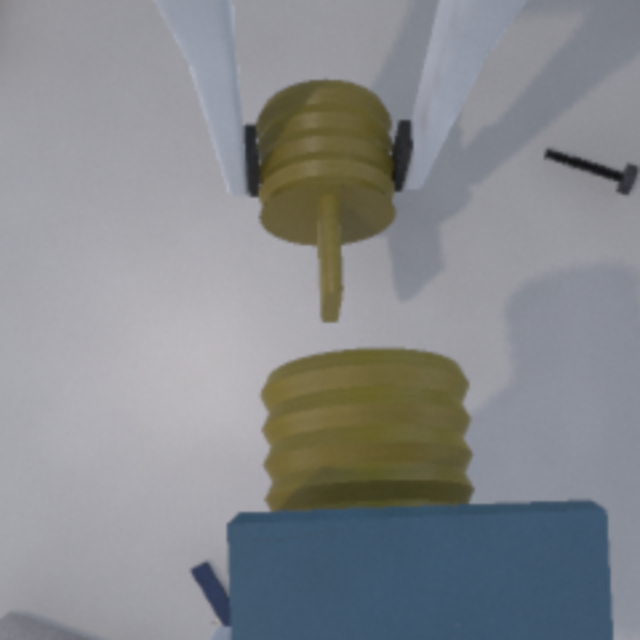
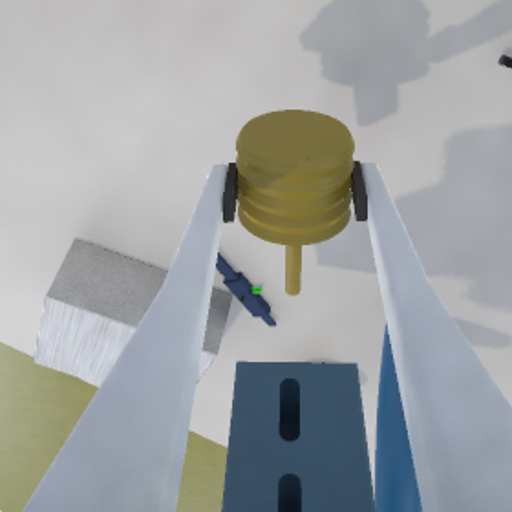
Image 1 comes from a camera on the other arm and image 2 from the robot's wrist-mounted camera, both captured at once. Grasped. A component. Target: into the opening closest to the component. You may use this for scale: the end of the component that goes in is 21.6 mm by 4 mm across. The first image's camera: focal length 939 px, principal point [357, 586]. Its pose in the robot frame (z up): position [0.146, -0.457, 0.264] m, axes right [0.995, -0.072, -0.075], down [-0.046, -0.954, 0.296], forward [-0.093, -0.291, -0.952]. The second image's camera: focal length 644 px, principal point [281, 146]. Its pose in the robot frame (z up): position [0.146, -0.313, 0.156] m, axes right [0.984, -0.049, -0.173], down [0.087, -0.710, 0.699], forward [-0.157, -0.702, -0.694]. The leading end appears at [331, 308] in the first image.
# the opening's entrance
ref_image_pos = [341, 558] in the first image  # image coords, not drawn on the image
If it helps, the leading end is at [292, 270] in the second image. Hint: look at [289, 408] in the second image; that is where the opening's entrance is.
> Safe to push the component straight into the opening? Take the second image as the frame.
Yes. It's lined up and straight, so guide it straight in.
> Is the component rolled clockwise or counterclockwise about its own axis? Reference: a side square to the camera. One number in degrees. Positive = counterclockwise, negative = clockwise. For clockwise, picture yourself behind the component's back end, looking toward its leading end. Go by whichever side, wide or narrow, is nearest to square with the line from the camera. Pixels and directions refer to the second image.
0.9
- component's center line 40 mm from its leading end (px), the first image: [323, 120]
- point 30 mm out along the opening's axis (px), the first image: [335, 416]
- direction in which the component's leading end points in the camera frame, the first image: [0.04, 1.00, -0.02]
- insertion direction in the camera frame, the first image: [0.04, 1.00, -0.02]
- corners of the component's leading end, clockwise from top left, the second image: [285, 248], [299, 248], [300, 295], [285, 295]
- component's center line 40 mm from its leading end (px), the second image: [295, 136]
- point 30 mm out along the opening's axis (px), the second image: [291, 333]
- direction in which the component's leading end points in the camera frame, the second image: [-0.01, 0.89, 0.45]
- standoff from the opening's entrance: 52.6 mm
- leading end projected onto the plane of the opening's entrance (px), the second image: [290, 410]
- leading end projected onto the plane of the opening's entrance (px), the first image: [342, 557]
